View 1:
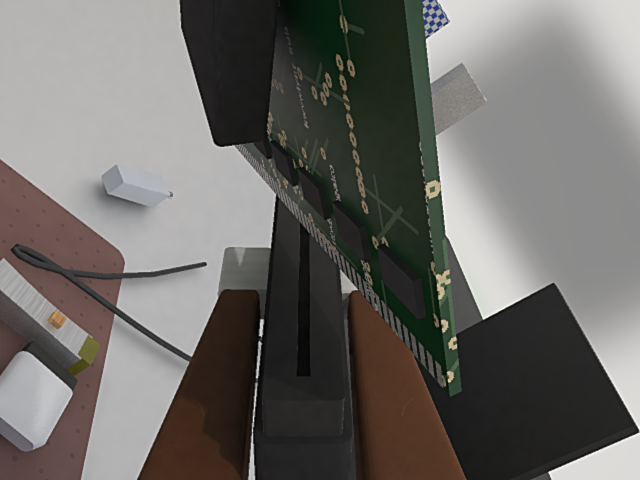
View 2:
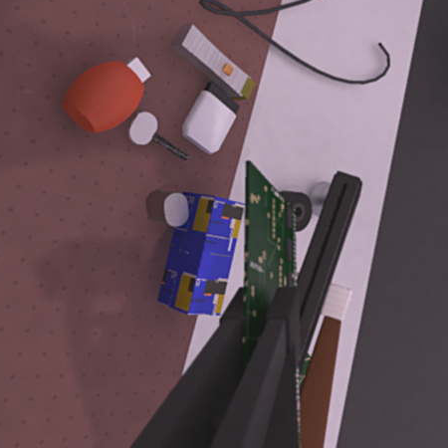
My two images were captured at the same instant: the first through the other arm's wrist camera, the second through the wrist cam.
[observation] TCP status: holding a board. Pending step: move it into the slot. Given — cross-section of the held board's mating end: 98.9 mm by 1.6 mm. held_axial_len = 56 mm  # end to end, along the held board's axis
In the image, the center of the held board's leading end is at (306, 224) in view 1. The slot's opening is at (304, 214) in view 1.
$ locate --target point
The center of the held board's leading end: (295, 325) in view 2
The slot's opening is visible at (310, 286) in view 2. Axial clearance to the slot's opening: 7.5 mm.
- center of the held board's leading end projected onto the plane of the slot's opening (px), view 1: (306, 259)

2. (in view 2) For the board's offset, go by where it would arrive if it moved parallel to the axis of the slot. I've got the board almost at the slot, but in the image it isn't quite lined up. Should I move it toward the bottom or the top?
top

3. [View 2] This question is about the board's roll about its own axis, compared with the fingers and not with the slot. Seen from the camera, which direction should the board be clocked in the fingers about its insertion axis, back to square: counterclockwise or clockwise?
clockwise

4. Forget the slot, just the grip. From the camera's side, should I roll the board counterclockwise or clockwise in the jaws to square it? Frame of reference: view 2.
clockwise

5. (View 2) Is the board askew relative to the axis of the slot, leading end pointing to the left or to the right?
right

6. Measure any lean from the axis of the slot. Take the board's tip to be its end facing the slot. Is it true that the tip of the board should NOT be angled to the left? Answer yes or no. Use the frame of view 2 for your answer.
no
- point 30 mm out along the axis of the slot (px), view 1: (306, 73)

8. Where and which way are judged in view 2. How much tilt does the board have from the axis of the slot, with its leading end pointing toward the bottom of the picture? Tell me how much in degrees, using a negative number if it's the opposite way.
2
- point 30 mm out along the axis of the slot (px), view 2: (306, 276)
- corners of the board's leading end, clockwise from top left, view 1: (234, 146), (240, 144), (449, 379), (438, 384)

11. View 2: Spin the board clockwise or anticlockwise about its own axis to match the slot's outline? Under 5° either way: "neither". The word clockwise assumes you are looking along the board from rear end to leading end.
clockwise
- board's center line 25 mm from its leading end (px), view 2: (277, 319)
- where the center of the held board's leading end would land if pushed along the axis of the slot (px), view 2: (297, 326)
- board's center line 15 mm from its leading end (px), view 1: (289, 149)

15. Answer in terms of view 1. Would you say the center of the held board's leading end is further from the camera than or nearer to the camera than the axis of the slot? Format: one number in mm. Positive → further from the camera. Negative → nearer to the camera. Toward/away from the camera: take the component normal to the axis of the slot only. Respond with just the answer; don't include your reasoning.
-17.7
